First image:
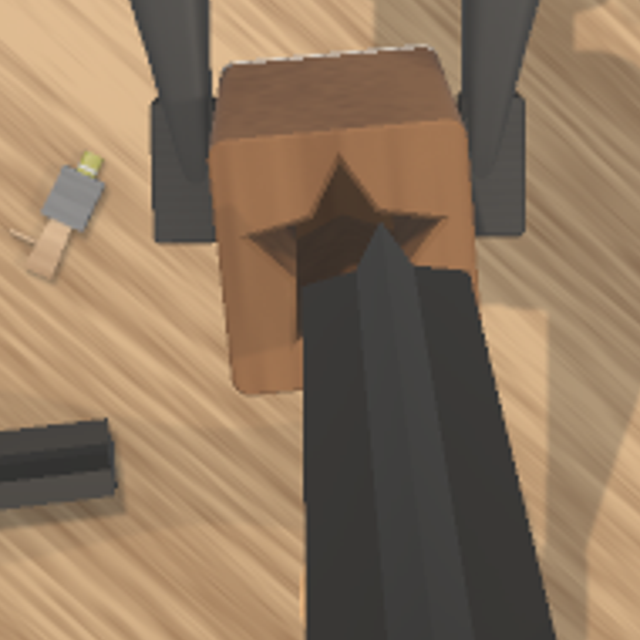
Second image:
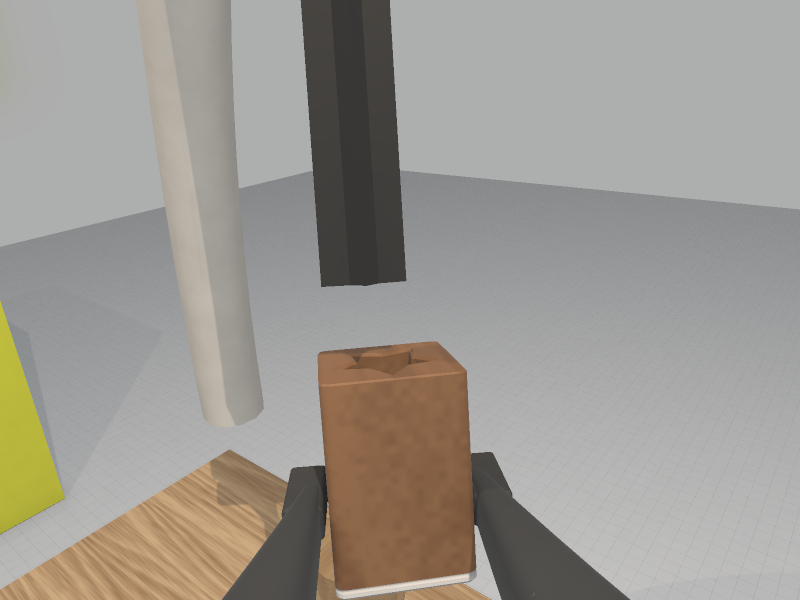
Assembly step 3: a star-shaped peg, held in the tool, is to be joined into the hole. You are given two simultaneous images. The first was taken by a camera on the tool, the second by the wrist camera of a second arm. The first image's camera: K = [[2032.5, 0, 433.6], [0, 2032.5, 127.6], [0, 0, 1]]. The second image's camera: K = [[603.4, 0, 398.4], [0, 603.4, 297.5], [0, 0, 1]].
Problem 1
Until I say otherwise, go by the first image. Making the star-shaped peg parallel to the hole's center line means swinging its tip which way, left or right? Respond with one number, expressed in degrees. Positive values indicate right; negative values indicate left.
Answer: -1
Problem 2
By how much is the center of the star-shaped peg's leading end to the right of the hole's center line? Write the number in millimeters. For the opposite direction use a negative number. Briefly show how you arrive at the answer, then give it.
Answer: Tip at (387, 304), hole at (348, 260)
Gap along the axis ≈ 19.4 mm
Pushed straight in, it lands at (380, 256)
Its miss has a component of 32.4 px right
Scale that way ≈ 7.75 px/mm
Offset = 32.4 / 7.75 = 4.2 mm
Final answer: 4.2
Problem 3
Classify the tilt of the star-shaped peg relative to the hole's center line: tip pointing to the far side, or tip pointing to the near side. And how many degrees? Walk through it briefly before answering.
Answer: If it were straight, the star-shaped peg would be seen about 19° from end-on
It's seen about 21° from end-on
Its tail end leans 21 - 19 = 2° to the far side, so its tip points to the near side
Final answer: Near side, 2°
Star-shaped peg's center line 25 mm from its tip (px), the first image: (398, 388)
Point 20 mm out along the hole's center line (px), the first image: (353, 309)
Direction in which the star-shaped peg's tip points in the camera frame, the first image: [-0.07, -0.28, 0.96]
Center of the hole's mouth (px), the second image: (385, 360)
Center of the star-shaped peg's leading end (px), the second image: (363, 283)
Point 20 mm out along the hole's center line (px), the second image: (380, 279)
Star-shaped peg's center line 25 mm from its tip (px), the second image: (356, 178)
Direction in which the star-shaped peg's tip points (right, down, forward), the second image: [0.06, 0.99, 0.09]
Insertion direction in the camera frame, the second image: [0.06, 0.99, 0.14]
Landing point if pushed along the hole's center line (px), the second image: (368, 361)
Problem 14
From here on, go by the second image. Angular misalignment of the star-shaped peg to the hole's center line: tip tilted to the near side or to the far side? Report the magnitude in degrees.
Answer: Near side, 3°
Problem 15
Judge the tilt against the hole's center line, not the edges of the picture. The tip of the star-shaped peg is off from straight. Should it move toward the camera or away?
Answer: away
